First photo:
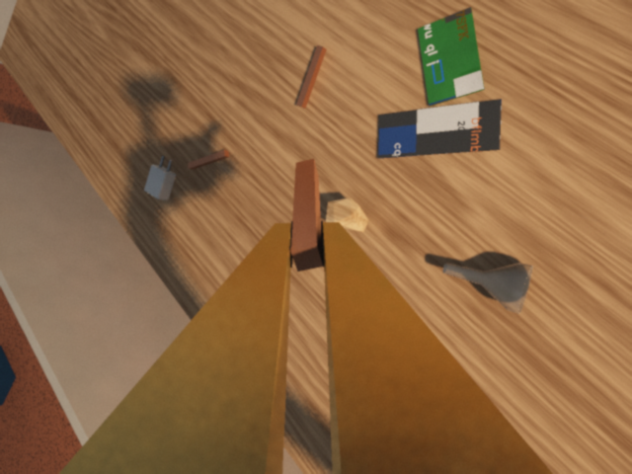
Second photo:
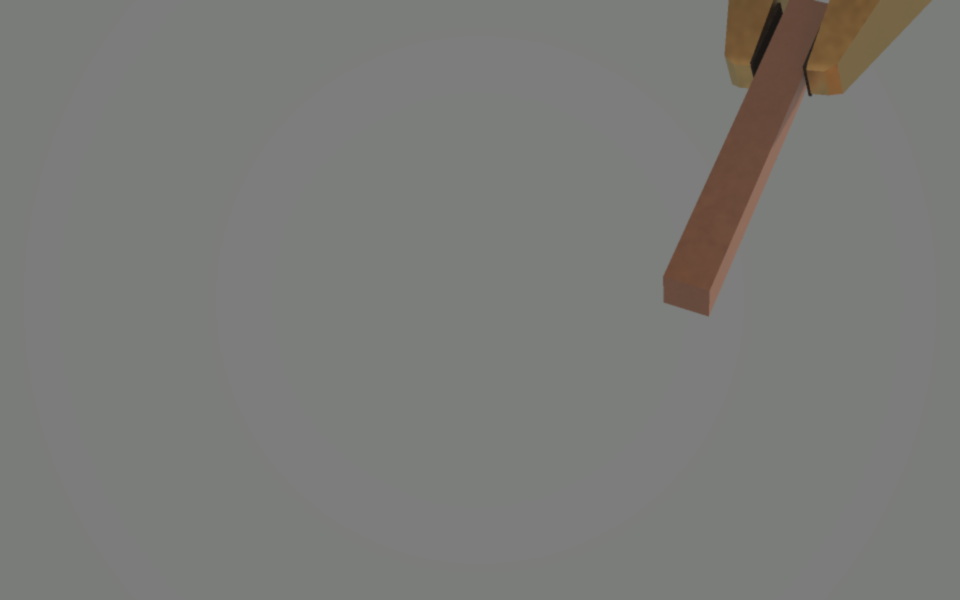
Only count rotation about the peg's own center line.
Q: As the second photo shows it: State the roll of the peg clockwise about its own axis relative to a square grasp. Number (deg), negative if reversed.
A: 13

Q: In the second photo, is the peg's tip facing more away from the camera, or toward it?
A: toward

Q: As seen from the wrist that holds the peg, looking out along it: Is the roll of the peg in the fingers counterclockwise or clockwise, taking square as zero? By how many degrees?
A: 13° counterclockwise

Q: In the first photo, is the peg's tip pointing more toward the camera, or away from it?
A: away

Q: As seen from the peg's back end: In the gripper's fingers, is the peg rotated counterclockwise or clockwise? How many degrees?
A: 13° counterclockwise

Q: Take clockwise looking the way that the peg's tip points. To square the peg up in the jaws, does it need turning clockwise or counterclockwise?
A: clockwise
